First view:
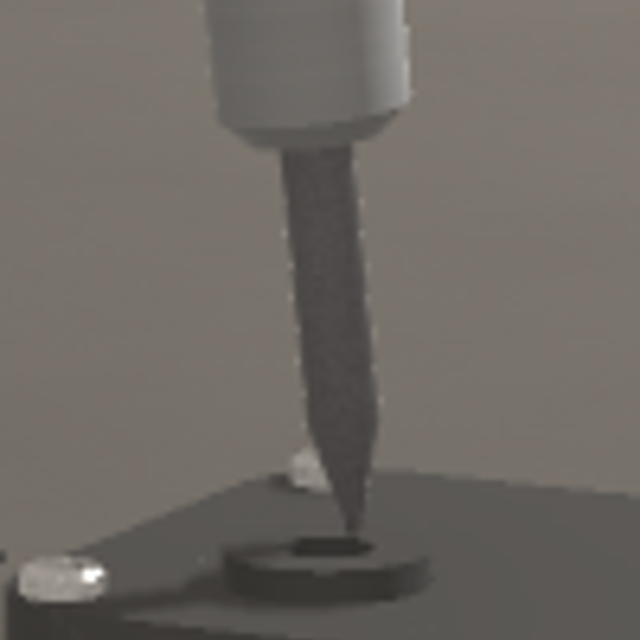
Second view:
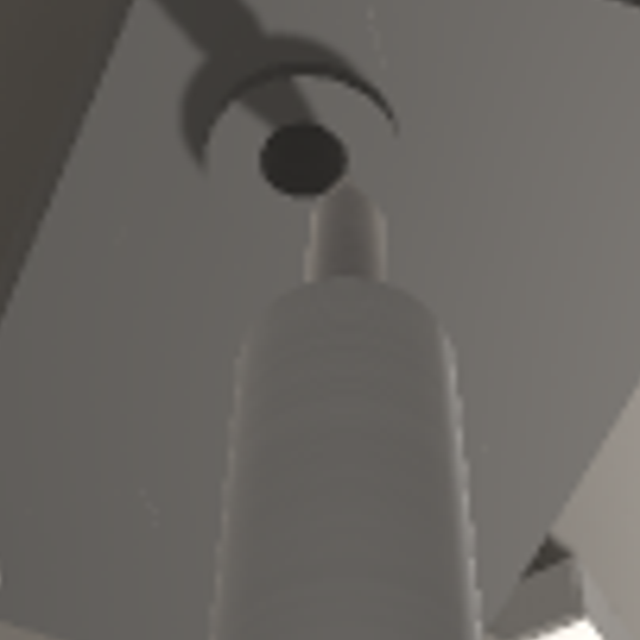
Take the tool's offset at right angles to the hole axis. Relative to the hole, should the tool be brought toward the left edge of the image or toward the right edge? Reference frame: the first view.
It should be brought toward the left edge.
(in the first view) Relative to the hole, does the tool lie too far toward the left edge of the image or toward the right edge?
It lies too far toward the right edge.
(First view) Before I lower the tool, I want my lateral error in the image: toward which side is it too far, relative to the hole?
The right.
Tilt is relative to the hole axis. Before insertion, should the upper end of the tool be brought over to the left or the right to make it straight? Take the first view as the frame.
right
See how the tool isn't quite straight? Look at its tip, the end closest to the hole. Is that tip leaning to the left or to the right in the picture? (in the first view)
Right
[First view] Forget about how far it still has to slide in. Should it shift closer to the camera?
Yes
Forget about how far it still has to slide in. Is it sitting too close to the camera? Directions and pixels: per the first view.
No
